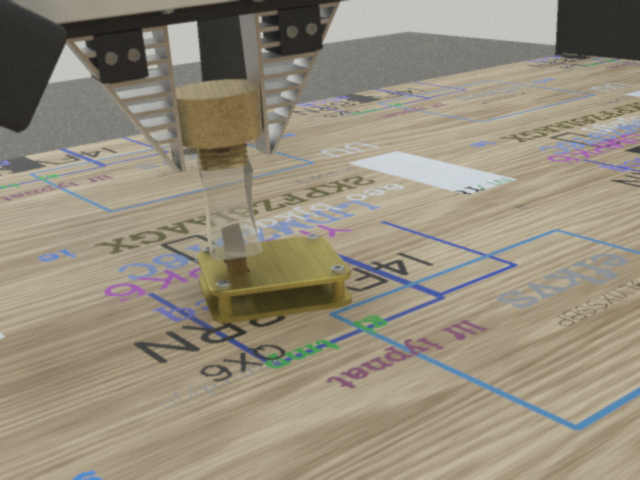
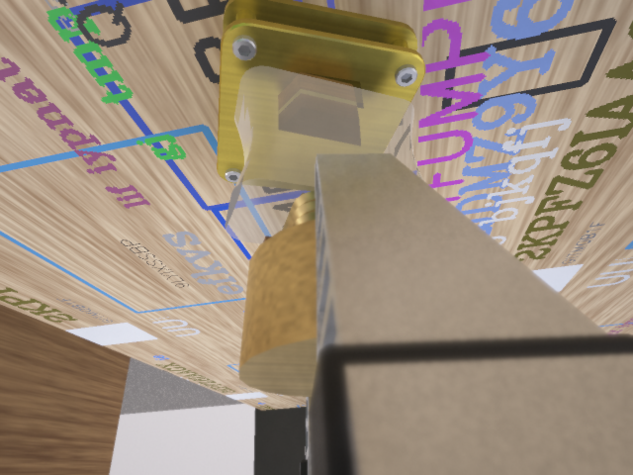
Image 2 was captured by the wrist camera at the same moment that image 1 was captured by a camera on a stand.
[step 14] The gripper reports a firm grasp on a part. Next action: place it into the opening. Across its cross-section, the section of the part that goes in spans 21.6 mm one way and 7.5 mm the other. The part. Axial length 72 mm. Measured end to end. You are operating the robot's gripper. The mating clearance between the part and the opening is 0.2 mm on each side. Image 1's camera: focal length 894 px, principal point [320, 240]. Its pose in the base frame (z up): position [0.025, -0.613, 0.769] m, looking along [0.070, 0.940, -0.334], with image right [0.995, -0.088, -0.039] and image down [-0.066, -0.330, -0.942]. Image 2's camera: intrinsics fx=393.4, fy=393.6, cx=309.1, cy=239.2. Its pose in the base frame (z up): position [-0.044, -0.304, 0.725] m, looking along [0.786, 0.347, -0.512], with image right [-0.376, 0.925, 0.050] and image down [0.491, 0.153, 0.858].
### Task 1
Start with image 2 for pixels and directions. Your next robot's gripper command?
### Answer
Swing the part's back end 3° away from the camera, pivoting on its tip. Turn it 4° counterclockwise, as seen from its back end. Shift the part 1.7 mm right and 0.7 mm away from the camera. Then push it straight in.
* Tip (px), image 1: [236, 264]
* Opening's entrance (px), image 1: [235, 263]
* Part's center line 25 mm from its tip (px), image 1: [228, 206]
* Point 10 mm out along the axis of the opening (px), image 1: [233, 240]
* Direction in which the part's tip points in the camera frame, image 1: [0.08, 0.93, 0.36]
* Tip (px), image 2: [322, 90]
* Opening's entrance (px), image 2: [328, 90]
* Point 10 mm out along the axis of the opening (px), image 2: [331, 117]
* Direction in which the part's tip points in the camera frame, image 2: [-0.05, -0.83, 0.55]
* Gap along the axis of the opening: 0.4 mm
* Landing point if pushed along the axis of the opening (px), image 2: [321, 89]
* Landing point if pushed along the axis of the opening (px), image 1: [236, 265]
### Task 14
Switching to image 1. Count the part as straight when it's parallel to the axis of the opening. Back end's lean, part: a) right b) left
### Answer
b
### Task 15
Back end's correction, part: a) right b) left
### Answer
a
